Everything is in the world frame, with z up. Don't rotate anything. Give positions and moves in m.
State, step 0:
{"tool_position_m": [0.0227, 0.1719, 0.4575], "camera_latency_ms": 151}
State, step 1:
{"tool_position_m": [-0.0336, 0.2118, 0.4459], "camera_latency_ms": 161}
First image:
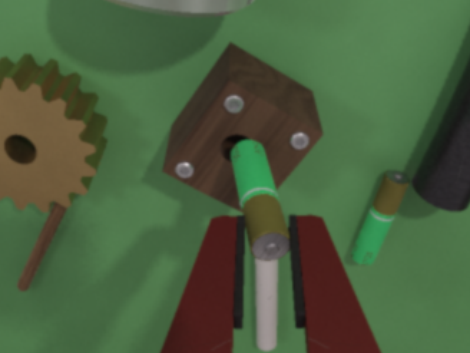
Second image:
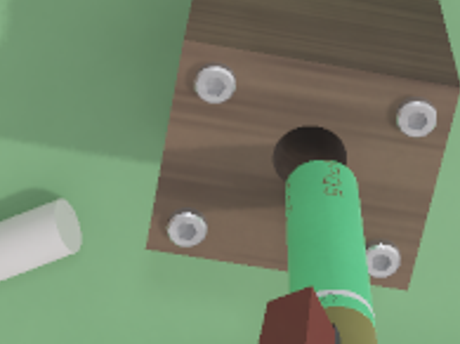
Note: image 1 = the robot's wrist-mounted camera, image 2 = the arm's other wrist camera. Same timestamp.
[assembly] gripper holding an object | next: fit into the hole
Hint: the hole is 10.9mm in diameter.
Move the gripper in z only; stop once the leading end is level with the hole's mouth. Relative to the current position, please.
[0.0000, 0.0000, -0.0031]
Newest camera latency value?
161 ms
